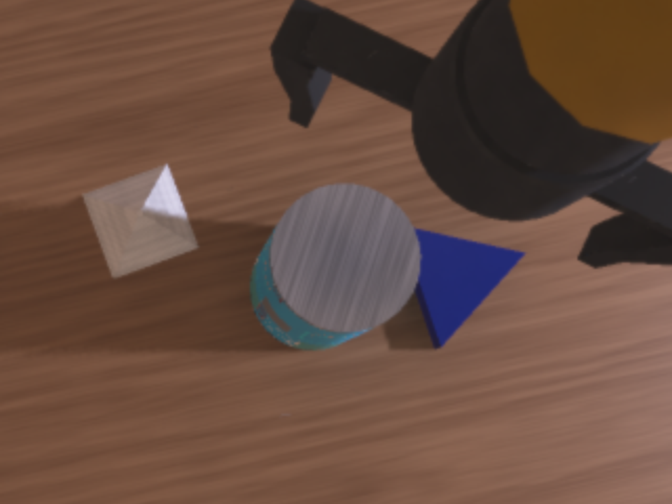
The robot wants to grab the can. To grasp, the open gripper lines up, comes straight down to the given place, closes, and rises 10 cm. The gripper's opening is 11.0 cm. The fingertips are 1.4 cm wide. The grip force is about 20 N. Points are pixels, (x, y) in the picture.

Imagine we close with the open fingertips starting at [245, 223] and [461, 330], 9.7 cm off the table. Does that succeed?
Yes
